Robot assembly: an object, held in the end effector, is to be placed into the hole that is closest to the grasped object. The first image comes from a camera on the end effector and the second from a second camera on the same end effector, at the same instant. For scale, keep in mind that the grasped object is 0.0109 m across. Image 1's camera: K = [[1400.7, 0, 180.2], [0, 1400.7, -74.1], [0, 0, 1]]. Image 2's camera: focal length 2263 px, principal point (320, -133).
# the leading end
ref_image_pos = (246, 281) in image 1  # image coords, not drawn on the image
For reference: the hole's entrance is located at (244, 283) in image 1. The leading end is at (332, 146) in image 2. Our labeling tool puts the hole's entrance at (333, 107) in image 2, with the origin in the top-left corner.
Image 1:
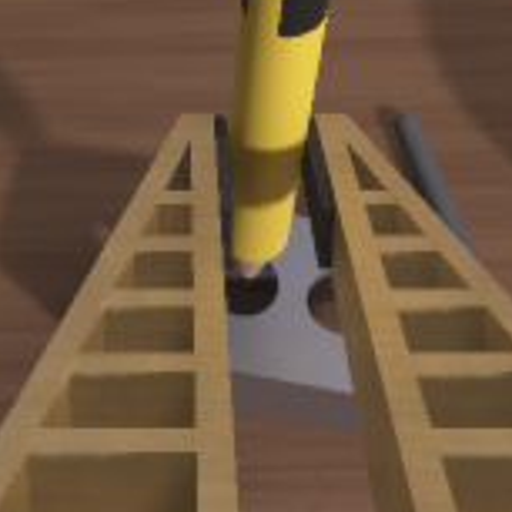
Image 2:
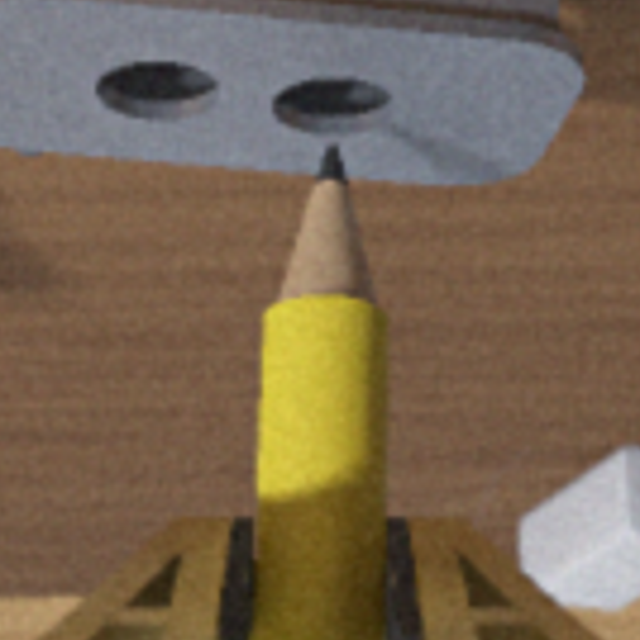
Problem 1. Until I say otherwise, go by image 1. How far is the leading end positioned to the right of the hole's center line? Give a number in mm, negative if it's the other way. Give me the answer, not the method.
0
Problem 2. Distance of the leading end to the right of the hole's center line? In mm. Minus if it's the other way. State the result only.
0
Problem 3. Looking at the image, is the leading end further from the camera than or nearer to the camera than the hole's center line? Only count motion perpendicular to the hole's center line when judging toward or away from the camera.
nearer
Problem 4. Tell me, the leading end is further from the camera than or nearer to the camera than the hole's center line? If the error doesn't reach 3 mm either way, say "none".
none
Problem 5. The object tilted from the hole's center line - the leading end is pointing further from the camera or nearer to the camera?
nearer
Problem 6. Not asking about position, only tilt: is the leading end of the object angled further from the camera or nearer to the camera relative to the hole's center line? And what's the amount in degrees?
2° nearer
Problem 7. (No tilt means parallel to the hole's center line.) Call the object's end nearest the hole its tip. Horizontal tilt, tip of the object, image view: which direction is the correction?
Right
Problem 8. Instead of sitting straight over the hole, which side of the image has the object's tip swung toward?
Left
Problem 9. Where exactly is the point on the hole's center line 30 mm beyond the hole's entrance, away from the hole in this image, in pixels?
(251, 195)
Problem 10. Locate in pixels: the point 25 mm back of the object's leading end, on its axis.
(257, 203)
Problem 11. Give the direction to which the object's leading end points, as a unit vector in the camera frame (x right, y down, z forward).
[-0.03, 0.66, 0.75]
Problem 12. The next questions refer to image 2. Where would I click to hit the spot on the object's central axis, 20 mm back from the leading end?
(326, 355)
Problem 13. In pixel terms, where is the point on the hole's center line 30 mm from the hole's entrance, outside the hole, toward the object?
(335, 415)
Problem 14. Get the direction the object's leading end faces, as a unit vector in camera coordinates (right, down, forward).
[0.03, -0.84, 0.54]
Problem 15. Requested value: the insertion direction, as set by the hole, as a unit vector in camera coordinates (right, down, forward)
[0.00, -0.83, 0.56]
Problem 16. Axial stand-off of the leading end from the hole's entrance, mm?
5 mm
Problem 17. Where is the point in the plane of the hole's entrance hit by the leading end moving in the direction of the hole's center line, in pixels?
(332, 97)
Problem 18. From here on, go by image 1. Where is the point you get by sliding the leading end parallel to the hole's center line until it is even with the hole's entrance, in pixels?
(245, 294)
